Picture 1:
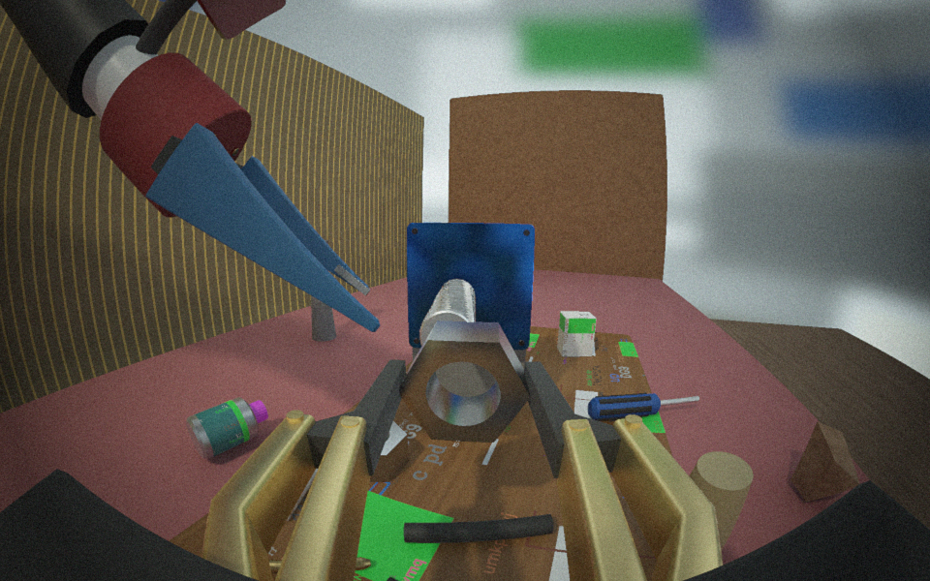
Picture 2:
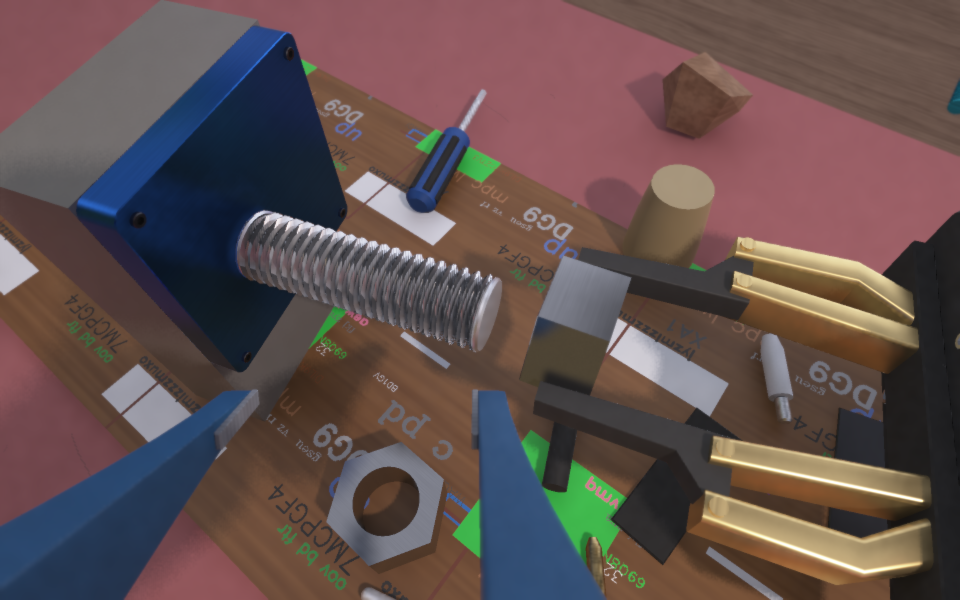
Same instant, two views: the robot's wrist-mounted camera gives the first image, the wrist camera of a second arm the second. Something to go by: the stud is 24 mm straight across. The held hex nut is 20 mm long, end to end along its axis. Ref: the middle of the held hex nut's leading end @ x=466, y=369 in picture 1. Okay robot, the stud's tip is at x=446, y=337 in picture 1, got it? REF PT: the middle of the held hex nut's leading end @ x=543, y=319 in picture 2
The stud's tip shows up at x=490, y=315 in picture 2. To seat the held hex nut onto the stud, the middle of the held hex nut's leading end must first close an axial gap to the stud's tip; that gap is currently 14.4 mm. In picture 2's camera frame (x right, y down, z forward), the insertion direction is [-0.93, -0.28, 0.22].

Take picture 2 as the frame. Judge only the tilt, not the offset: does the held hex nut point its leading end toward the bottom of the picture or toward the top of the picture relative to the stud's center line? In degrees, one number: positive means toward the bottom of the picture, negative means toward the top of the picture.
-3
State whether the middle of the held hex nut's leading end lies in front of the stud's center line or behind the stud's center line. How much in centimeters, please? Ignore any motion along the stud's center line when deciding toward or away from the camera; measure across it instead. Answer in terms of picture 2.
1.10 cm behind
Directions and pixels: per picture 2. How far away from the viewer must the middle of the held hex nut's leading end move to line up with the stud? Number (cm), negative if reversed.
-1.10
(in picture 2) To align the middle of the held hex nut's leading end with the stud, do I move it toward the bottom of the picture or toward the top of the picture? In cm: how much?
0.38 cm down
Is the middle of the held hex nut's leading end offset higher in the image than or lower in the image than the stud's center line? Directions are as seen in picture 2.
higher
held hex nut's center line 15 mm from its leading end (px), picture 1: x=464, y=387
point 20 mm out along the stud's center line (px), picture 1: x=442, y=355
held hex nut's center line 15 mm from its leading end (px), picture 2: x=590, y=335
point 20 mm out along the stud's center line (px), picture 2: x=555, y=335
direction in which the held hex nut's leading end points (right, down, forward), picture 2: [-0.92, -0.32, 0.22]
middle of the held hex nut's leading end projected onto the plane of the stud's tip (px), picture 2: x=499, y=305
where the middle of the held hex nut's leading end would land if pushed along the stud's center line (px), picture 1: x=467, y=355
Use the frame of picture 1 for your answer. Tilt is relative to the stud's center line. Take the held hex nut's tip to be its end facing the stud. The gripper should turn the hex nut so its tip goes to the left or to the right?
So the tip goes to the left.
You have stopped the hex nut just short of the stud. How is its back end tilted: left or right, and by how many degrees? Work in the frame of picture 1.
Left, 2°
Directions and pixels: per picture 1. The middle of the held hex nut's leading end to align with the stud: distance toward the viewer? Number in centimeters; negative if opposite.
0.64
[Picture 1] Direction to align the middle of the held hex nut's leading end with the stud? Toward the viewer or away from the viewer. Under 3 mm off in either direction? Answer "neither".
toward
